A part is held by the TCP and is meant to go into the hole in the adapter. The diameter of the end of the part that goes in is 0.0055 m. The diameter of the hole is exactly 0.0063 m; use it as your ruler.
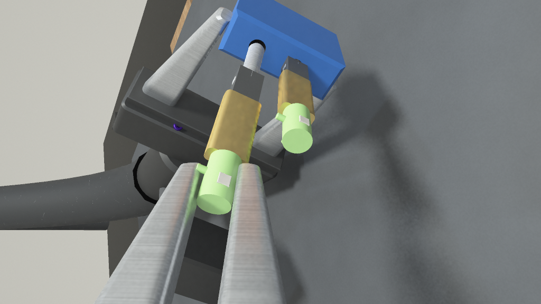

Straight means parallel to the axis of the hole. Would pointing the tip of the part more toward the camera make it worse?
Yes
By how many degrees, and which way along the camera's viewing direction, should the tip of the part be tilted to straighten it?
13° away from the camera
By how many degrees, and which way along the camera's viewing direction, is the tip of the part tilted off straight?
13° toward the camera
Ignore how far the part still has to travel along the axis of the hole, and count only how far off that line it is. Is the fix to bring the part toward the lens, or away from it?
Away from the lens, 2.9 mm.
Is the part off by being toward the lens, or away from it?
Toward the lens, 2.9 mm.
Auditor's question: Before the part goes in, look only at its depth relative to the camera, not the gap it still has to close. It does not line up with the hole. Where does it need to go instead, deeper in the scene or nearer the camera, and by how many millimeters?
Deeper in the scene, 2.9 mm
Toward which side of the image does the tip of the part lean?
Right
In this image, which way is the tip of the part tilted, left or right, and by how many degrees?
Right, 4 degrees
